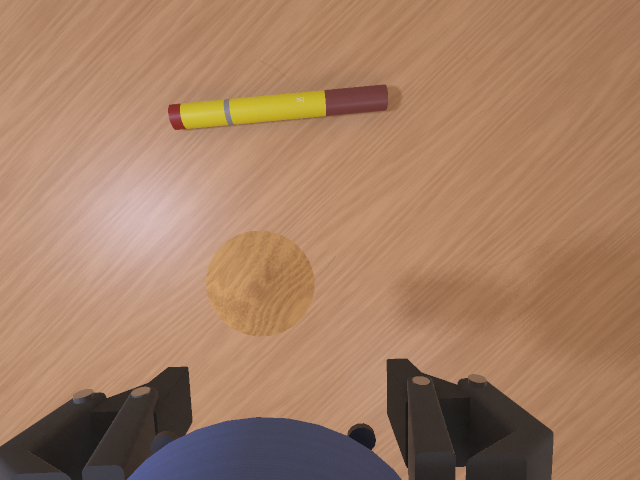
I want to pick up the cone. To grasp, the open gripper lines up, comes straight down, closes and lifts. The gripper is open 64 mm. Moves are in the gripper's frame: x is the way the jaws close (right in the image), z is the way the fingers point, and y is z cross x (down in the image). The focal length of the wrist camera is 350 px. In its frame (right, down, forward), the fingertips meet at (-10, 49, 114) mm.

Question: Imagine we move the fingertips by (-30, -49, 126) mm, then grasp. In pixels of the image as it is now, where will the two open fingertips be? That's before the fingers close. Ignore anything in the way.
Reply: (205, 222) and (301, 219)

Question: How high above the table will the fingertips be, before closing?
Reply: 14 mm

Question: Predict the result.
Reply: The fingers miss it, and close on air.
